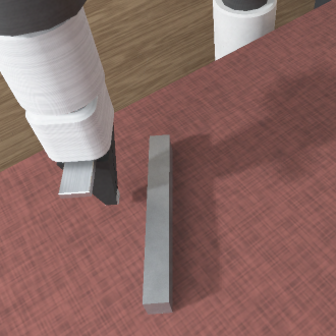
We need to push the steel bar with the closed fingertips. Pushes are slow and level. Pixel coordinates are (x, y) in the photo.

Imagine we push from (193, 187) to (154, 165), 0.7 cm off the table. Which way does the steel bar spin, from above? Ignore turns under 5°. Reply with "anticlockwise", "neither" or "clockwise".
anticlockwise
